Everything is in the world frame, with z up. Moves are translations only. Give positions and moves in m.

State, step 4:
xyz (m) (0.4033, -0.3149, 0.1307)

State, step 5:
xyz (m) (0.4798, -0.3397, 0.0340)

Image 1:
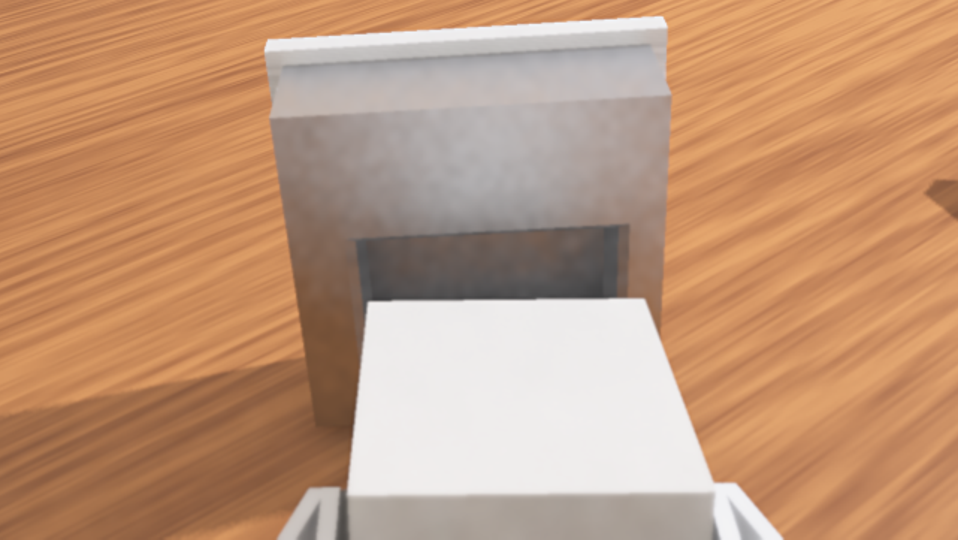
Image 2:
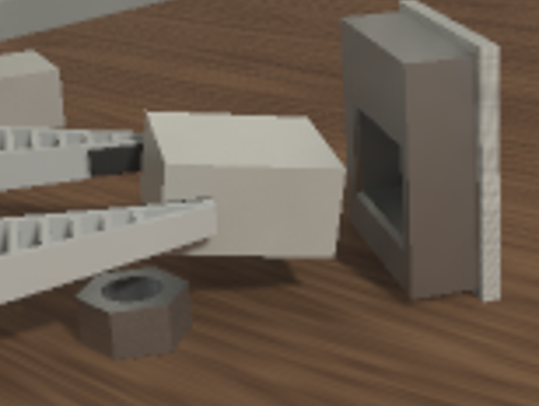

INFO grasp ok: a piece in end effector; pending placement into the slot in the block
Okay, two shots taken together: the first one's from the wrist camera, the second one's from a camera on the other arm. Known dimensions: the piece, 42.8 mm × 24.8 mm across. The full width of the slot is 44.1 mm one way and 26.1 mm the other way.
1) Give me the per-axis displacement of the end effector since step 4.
(0.0765, -0.0248, -0.0967)

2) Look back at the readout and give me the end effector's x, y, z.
(0.4798, -0.3397, 0.0340)

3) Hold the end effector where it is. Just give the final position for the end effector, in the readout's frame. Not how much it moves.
(0.4798, -0.3397, 0.0340)
